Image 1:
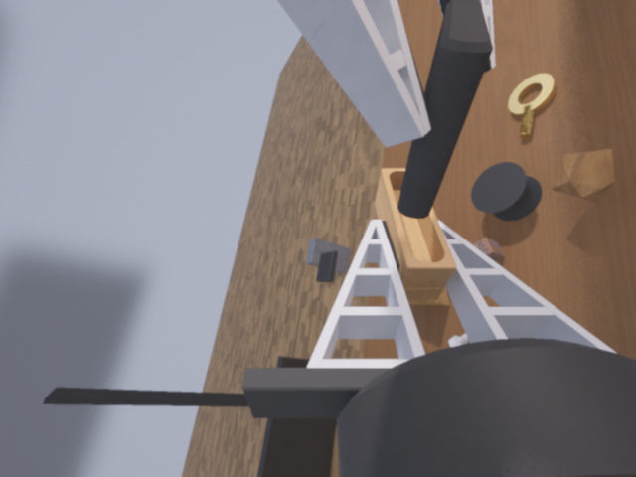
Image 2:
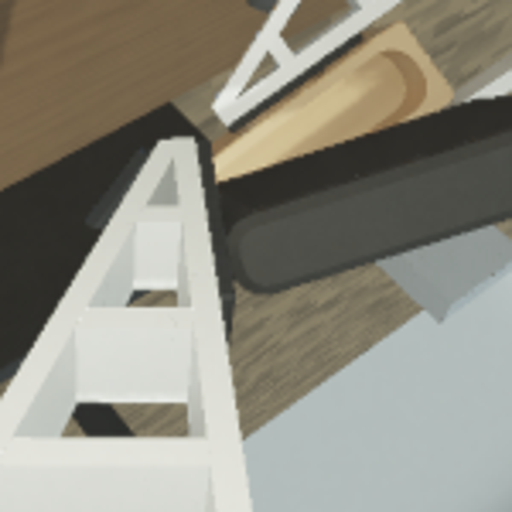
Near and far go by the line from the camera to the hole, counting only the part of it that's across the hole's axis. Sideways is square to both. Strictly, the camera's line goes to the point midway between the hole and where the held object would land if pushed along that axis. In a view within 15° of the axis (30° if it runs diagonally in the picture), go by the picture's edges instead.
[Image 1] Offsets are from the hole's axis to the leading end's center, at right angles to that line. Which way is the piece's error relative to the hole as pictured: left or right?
Left
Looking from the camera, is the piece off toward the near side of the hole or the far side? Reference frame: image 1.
Near side
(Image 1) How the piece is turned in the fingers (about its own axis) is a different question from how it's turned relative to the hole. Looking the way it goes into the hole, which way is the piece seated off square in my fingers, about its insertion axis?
Counterclockwise
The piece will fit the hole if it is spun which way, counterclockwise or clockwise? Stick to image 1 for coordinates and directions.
counterclockwise
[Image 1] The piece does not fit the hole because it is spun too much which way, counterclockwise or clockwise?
clockwise
